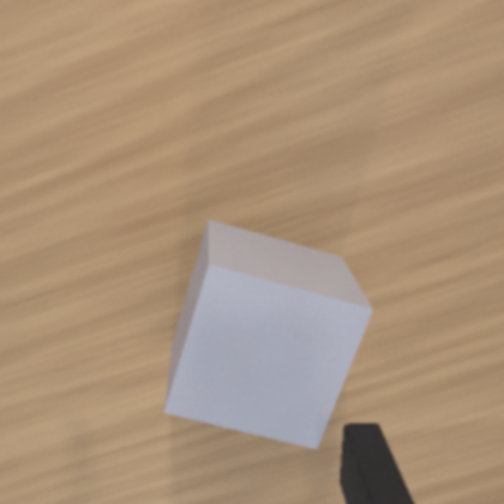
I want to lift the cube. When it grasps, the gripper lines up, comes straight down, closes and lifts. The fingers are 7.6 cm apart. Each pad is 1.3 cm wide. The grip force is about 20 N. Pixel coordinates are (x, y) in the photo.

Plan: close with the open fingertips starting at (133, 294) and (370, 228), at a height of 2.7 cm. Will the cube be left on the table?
Yes.
